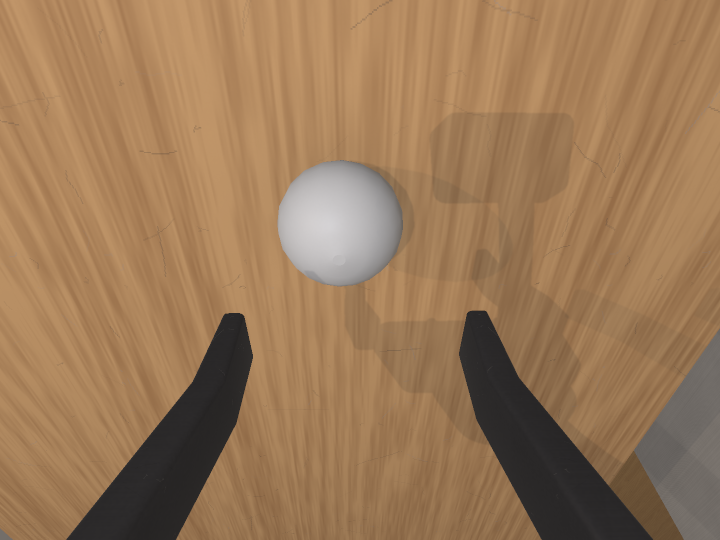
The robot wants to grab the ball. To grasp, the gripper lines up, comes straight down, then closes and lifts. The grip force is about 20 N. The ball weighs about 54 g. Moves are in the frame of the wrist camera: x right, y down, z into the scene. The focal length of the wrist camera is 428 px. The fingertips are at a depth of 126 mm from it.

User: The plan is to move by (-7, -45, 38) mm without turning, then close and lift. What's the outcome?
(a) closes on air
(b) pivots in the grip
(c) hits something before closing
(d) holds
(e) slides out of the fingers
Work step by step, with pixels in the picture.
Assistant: Open fingertips: (256, 204) and (420, 203)
Their height above the table: 48 mm
Way in: clear.
The fingers overlap it by 6 mm from their tips.
They meet a corner or a slope.
That's too steep for friction to hold.
Answer: e

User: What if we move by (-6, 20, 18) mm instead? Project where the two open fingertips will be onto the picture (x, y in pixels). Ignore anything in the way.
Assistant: (244, 386) and (430, 384)

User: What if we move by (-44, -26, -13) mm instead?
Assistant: (71, 248) and (310, 246)

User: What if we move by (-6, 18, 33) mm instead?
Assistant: (255, 371) and (425, 369)

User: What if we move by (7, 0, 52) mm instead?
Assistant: (298, 317) and (449, 316)

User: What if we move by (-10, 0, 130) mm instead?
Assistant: (288, 303) and (393, 302)

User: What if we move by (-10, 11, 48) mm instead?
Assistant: (254, 345) and (409, 343)

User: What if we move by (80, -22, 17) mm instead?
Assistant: (501, 262) and (688, 260)

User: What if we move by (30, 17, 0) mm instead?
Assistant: (349, 395) and (562, 392)
